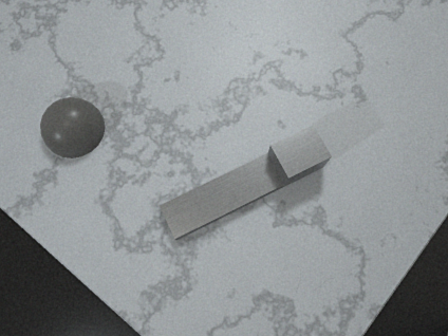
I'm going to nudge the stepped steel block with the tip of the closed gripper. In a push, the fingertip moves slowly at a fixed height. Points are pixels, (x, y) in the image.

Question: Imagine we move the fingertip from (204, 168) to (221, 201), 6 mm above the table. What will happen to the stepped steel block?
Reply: It slides, and turns counterclockwise by about 20° (seen from above).
